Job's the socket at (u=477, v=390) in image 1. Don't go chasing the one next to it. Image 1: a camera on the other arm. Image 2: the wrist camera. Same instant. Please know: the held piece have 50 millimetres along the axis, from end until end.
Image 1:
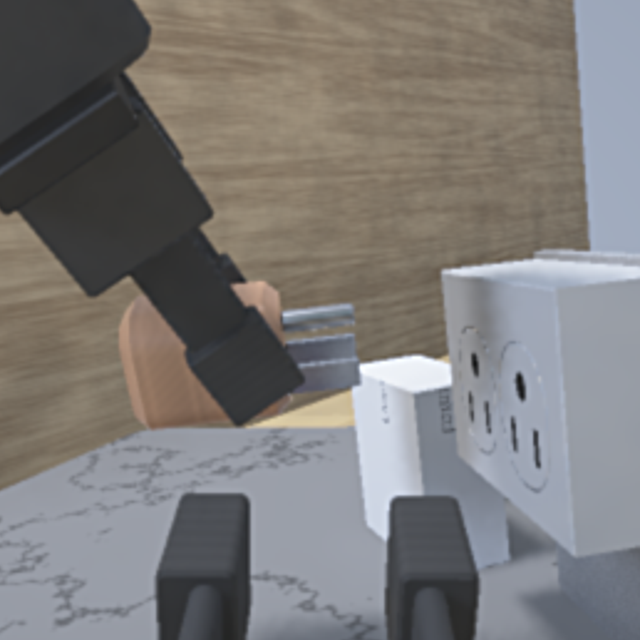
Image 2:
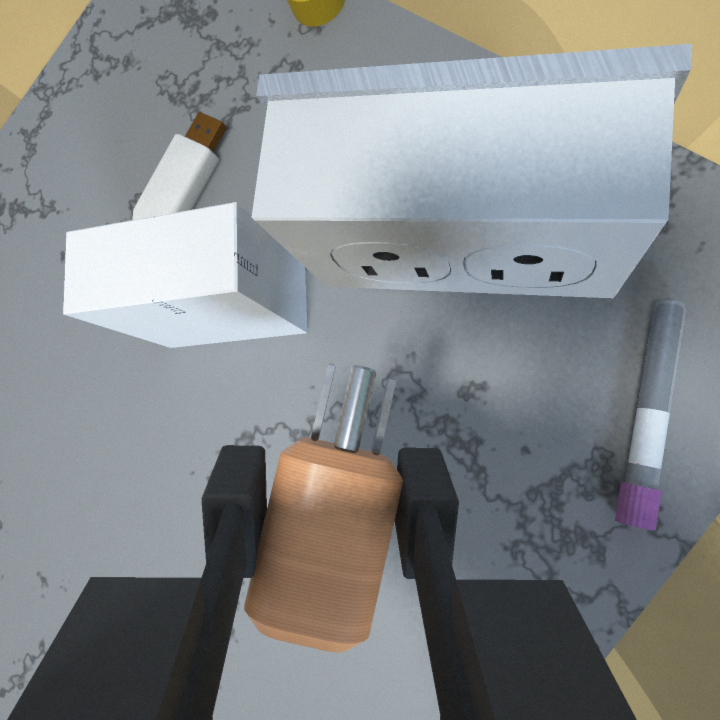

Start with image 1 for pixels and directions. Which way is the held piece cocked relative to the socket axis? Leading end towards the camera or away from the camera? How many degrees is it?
towards, 7 deg
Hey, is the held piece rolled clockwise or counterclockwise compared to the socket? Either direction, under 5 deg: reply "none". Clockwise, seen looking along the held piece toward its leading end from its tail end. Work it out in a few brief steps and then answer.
Across its leading end, its midline runs from [352, 304] to [359, 371]
Matched to the socket, that would run from [351, 301] to [360, 374]
So it's rolled about 17° clockwise
So: clockwise
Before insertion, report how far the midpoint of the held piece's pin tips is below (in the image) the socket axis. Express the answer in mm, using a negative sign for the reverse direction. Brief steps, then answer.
Leading end at [356, 338], socket at [477, 390]
Gap along the axis ≈ 26.7 mm
Pushed straight in, it lands at [471, 323]
Its miss has a component of 67.1 px up in the image
Scale that way ≈ 4.41 px/mm
Offset = 67.1 / 4.41 = 15.2 mm
So: -15.2
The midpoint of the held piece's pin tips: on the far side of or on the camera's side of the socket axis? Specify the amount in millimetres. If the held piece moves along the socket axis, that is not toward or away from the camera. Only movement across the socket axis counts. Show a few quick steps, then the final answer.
Image 1: leading end at [356, 338], socket at [477, 390]
Image 2: leading end at [363, 369], socket at [391, 264]
Let g be the gap along the axis, d the offset away from image 1's camera, and s the offset downward in image 1
s ≈ -15.2 mm
In image 1 it looks 24.7 mm out along the axis: 0.96 g + 0.27 d + 0.01 s = 24.7
In image 2 it looks -3.3 mm across the axis (right is positive): -0.92 d + 0.39 s = -3.3
Solving: g = 26.7 mm, d = -2.9 mm
So: camera's side, 2.9 mm
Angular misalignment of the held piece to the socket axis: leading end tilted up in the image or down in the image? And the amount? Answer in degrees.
down, 1 deg
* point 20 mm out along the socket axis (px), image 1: [392, 402]
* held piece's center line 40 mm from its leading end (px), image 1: [176, 359]
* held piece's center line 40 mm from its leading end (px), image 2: [316, 571]
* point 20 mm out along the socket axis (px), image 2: [381, 350]
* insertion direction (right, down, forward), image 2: [0.11, -0.99, 0.12]
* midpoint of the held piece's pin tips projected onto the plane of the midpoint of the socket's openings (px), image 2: [377, 240]
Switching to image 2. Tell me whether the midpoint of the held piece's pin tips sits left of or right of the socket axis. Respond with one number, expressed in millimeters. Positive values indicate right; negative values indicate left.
-3.5
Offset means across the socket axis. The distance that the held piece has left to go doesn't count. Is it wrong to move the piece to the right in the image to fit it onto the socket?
No
